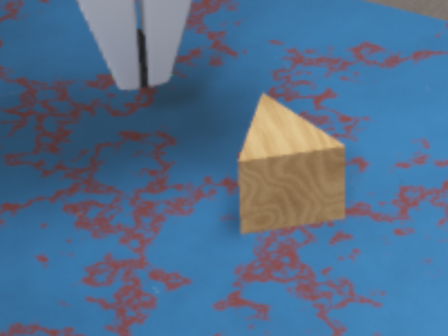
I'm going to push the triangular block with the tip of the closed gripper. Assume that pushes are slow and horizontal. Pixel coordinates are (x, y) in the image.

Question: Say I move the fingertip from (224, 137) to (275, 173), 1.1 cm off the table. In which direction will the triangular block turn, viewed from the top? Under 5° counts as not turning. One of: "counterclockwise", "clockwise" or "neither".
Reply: clockwise
